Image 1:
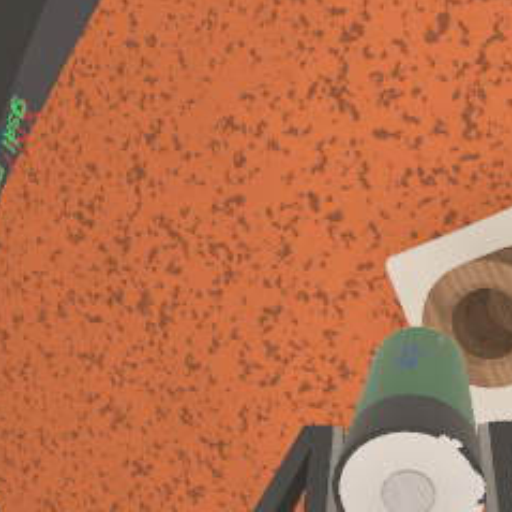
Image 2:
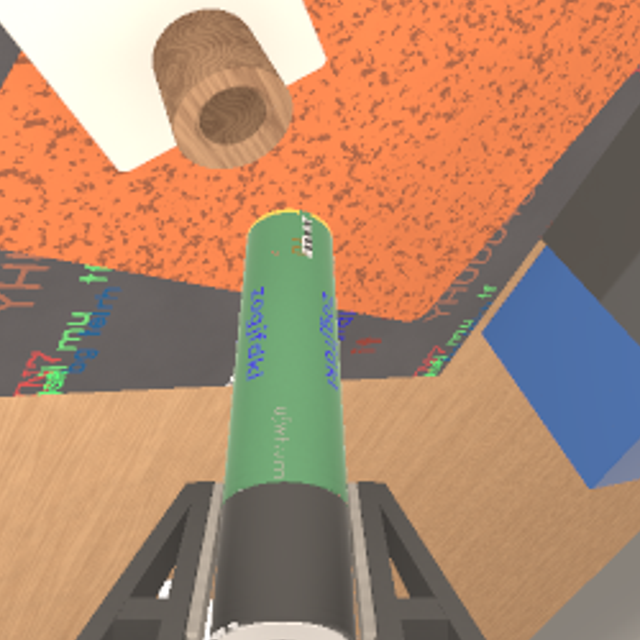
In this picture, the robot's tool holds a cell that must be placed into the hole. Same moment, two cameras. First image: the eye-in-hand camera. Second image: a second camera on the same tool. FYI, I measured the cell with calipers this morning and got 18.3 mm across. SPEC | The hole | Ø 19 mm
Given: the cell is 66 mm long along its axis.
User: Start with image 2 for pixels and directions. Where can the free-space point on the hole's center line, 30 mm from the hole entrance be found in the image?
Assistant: (269, 193)

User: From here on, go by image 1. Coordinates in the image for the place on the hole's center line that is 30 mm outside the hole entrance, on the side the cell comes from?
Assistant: (444, 352)

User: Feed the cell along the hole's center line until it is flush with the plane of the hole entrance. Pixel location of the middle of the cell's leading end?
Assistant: (486, 325)

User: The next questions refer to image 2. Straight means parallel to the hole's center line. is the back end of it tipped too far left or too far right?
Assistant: left

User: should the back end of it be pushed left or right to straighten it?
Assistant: right

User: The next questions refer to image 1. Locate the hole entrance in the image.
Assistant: (485, 325)

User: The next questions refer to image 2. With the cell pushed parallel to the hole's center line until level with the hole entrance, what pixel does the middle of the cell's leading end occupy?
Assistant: (234, 120)

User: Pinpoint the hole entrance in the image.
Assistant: (235, 120)

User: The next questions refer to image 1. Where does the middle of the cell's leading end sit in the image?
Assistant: (419, 368)

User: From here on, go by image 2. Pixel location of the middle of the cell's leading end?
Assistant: (289, 238)

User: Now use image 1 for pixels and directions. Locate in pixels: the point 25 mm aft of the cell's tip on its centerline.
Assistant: (416, 403)
